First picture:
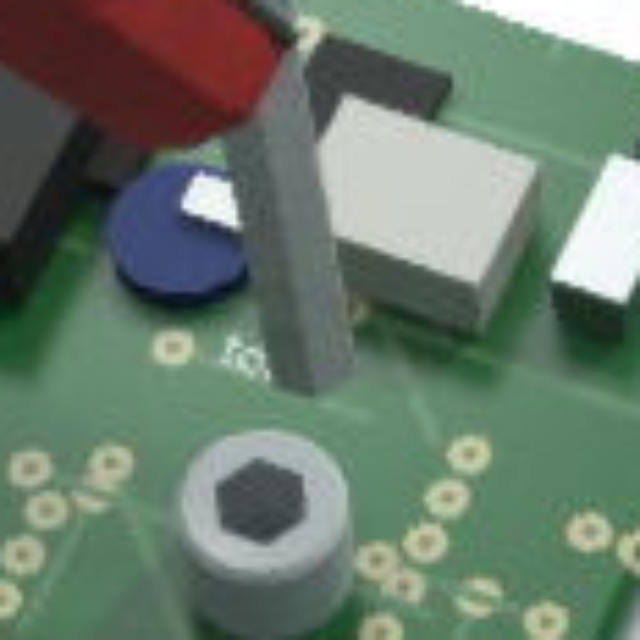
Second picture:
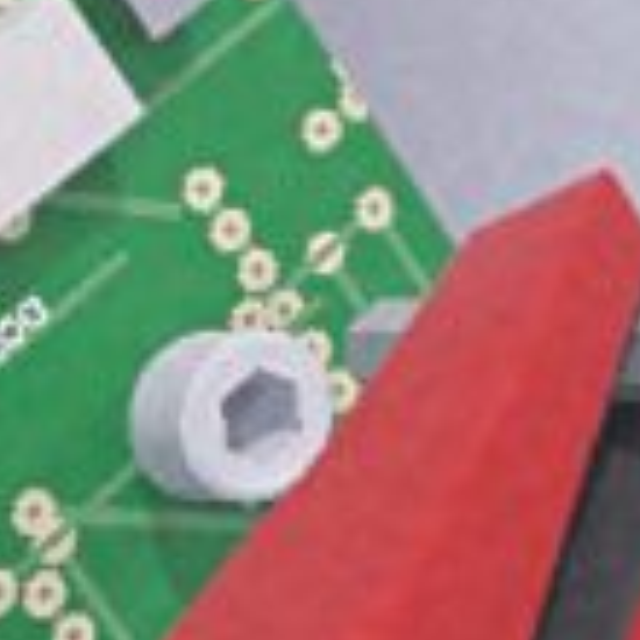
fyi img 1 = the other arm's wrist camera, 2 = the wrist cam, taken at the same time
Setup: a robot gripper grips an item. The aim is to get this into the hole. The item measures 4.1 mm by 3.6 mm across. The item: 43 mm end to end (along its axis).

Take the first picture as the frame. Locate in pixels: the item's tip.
(313, 365)

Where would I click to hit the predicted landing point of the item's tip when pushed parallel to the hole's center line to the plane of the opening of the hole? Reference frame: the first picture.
(328, 484)

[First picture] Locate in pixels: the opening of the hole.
(260, 501)

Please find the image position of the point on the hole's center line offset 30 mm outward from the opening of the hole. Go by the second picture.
(597, 421)

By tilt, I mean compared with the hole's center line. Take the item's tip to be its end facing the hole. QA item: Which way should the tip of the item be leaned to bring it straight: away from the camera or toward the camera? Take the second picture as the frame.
The tip should be leaned 6° toward the camera.

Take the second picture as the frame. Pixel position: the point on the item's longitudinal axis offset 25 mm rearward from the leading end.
(619, 348)

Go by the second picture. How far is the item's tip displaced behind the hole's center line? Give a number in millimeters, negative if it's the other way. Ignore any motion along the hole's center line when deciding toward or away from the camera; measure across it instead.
0.5

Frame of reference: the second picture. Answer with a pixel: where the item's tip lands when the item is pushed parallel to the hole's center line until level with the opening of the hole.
(277, 348)

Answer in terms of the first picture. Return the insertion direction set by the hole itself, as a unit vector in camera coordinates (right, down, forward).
[0.00, 0.50, 0.87]

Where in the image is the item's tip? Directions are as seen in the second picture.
(382, 347)

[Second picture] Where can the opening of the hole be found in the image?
(261, 415)

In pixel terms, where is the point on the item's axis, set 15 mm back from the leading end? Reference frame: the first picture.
(269, 144)
